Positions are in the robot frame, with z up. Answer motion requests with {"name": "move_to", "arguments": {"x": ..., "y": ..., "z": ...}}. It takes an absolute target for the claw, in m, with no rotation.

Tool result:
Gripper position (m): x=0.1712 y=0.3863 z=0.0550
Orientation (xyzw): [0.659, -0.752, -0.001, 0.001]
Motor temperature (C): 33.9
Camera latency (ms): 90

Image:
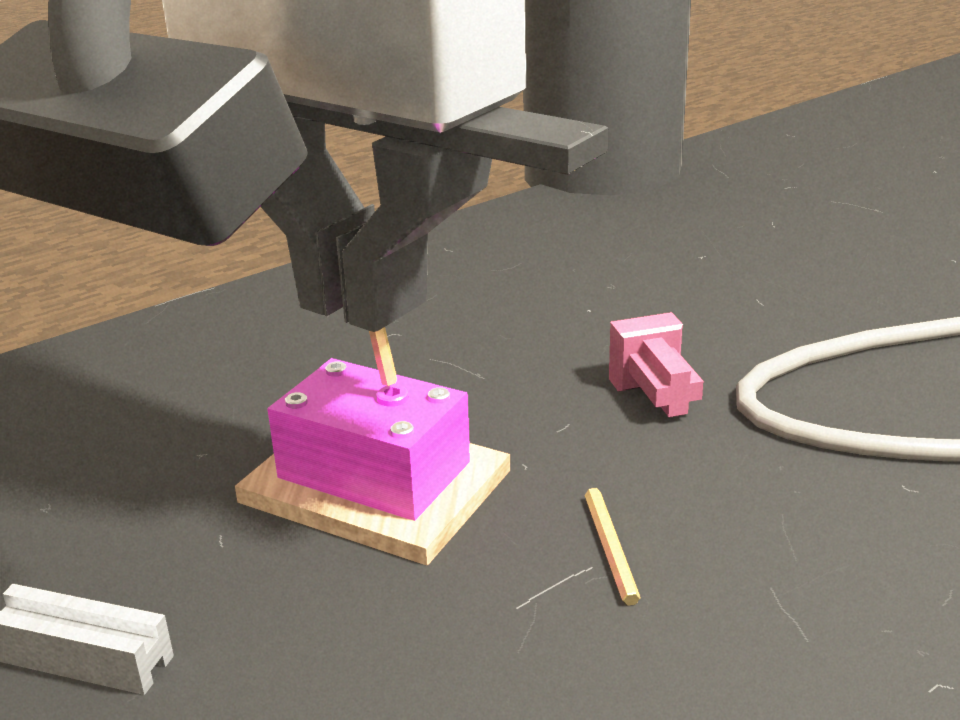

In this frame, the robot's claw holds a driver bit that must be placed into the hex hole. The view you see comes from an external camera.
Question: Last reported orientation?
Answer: [0.659, -0.752, -0.001, 0.001]
